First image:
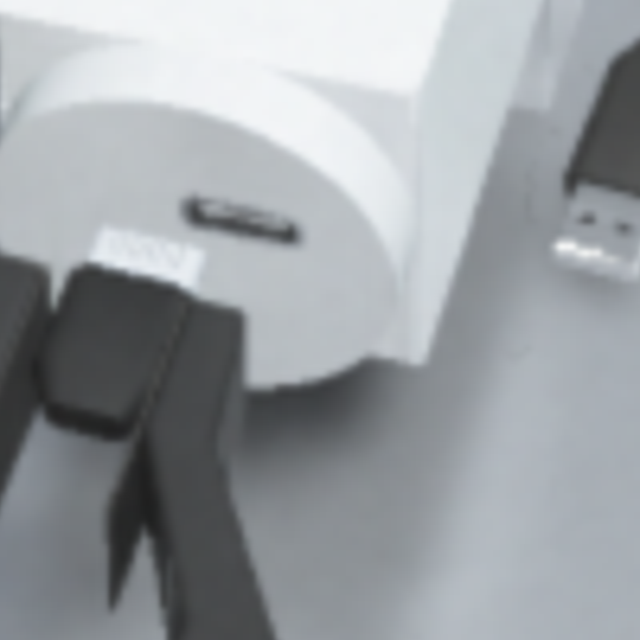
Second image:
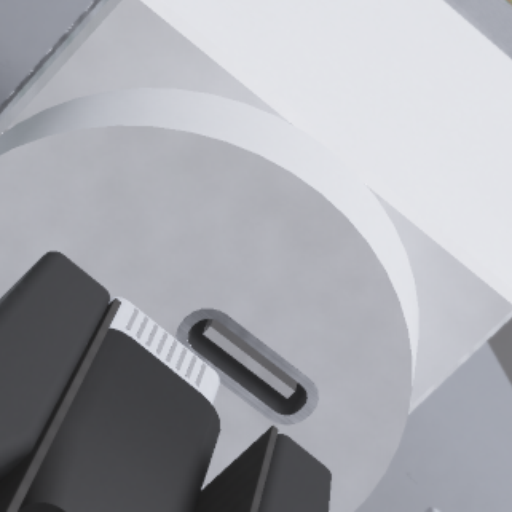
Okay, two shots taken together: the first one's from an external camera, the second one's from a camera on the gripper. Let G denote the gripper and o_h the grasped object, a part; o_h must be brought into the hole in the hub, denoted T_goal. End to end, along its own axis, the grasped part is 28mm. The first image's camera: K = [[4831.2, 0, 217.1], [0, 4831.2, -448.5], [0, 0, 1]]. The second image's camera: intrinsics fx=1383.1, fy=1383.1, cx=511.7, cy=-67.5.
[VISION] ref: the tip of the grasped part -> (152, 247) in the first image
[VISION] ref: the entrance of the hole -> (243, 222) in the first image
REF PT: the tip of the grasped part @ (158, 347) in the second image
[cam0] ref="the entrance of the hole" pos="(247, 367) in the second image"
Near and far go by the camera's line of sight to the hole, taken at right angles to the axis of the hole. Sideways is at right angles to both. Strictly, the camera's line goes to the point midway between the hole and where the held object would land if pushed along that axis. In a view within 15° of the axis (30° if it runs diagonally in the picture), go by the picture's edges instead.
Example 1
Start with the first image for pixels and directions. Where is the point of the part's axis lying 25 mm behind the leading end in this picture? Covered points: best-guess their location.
(92, 401)

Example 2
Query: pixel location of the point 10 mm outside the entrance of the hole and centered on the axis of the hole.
(221, 282)

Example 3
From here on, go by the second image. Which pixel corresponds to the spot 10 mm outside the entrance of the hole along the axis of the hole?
(229, 427)

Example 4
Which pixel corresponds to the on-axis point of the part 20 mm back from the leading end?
(100, 482)

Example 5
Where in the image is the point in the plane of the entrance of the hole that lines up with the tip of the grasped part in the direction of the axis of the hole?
(174, 309)

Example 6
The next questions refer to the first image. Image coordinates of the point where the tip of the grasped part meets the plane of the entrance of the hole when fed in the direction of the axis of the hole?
(168, 206)

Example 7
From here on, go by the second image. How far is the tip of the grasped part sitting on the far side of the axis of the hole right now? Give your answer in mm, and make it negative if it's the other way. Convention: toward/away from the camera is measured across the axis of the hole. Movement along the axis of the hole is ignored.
-3.9

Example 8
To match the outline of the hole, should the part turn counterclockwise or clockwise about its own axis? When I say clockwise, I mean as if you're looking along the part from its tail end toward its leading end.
Counterclockwise

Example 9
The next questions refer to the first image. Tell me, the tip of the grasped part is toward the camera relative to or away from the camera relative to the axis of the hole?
Away

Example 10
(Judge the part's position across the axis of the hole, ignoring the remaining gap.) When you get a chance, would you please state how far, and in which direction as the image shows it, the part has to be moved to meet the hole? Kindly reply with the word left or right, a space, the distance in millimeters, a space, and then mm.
right 9.8 mm

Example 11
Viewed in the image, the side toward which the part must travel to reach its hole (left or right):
Right
